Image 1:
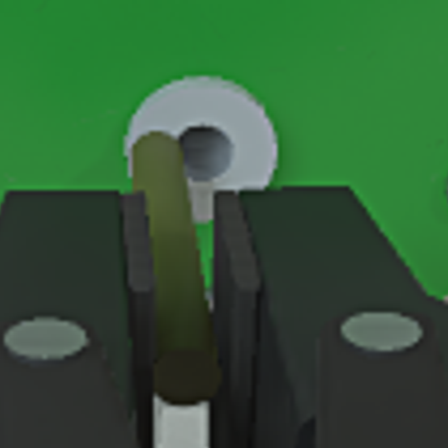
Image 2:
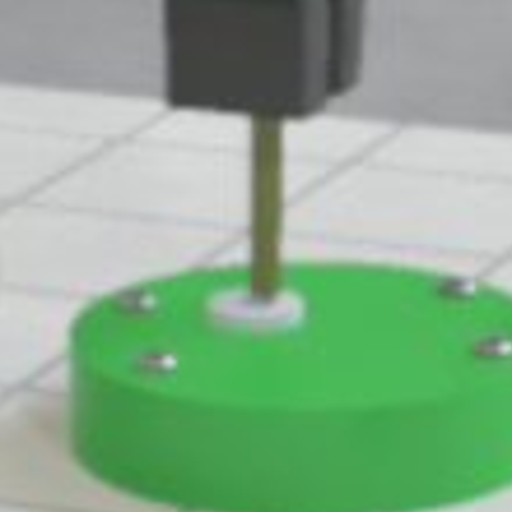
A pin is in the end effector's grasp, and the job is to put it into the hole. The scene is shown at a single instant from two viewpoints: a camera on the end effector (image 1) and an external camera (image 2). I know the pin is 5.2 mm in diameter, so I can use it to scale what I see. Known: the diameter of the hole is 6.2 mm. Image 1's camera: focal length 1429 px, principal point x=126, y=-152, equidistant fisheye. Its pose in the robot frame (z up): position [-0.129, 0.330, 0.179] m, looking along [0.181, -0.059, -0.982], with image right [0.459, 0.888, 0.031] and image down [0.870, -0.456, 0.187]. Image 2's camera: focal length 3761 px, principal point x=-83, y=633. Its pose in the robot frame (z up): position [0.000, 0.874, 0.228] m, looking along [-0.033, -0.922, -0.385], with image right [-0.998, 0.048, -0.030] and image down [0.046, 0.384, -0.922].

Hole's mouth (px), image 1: x=202, y=154
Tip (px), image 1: x=156, y=154
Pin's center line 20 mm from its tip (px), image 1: x=167, y=245
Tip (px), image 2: x=265, y=293
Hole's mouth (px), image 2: x=254, y=302
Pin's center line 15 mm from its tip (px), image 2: x=266, y=201
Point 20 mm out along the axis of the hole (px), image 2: x=255, y=179
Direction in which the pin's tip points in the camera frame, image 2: [0.03, 0.92, 0.39]
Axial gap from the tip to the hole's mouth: 0.1 mm
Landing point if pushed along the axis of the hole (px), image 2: x=265, y=294
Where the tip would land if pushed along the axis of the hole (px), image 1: x=156, y=154
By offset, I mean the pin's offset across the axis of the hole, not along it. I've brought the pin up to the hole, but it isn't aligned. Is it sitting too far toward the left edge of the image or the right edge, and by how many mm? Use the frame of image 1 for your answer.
The left edge, 4.5 mm
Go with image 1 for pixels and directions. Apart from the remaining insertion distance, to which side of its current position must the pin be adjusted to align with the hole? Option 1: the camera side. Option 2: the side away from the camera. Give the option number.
2
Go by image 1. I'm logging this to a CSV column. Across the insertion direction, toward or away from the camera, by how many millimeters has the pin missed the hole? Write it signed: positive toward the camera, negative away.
0.9
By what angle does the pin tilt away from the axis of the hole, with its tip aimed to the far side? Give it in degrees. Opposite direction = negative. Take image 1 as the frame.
0
